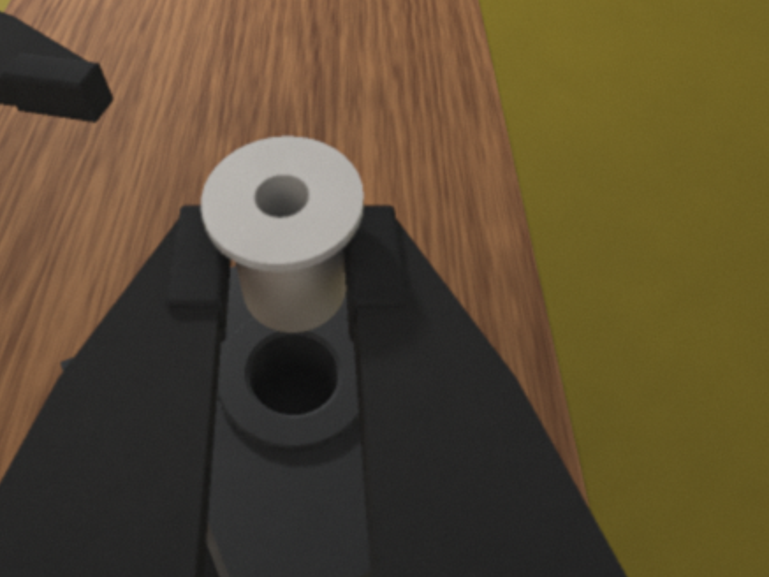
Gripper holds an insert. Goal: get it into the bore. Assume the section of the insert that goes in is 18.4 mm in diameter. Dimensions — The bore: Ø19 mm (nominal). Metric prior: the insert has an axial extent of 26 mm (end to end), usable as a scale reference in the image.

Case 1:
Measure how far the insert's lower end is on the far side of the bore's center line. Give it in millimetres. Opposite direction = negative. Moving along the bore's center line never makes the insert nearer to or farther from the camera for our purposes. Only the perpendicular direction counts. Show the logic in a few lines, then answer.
Leading end at [294, 286], bore at [293, 371]
Gap along the axis ≈ 33.6 mm
Pushed straight in, it lands at [295, 381]
Its miss has a component of 10.3 px to the near side
Scale that way ≈ 4.28 px/mm
Offset = 10.3 / 4.28 = 2.4 mm
Answer: -2.4

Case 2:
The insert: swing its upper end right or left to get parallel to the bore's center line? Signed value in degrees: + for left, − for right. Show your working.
Leading end at [294, 286]
20 mm back along its center line: [284, 218]
If it were straight, that would be at [292, 211]
The difference has a component of 8.1 px left
At about 6.26 px/mm, that's 8.1 / 6.26 = 1.3 mm
Its upper end leans asin(1.3 / 20) = 4° that way, so its leading end points right
Answer: -4

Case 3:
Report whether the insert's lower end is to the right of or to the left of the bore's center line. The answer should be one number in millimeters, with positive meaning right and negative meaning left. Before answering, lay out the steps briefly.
Leading end at [294, 286], bore at [293, 371]
Gap along the axis ≈ 33.6 mm
Pushed straight in, it lands at [295, 381]
Its miss has a component of 2.1 px right
Scale that way ≈ 4.74 px/mm
Offset = 2.1 / 4.74 = 0.4 mm
Answer: 0.4

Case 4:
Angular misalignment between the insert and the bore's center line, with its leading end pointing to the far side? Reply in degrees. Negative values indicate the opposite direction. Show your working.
Leading end at [294, 286]
20 mm back along its center line: [284, 218]
If it were straight, that would be at [292, 211]
The difference has a component of 6.7 px to the near side
At about 4.7 px/mm, that's 6.7 / 4.7 = 1.4 mm
Its upper end leans asin(1.4 / 20) = 4° that way, so its leading end points to the far side
Answer: 4

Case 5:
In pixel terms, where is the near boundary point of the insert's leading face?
[295, 332]
